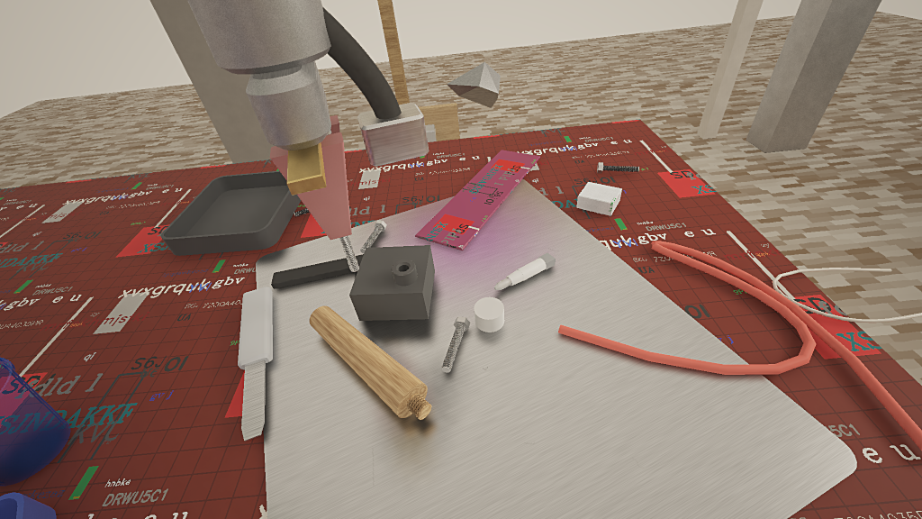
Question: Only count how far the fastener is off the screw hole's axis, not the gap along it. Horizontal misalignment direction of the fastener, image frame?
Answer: left

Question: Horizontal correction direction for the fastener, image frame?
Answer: right
